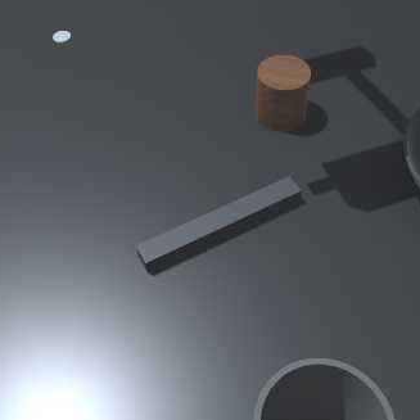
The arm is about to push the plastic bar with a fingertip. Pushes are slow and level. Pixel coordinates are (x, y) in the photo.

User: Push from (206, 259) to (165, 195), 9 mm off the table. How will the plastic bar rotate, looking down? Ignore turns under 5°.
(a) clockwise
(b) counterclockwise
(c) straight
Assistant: a
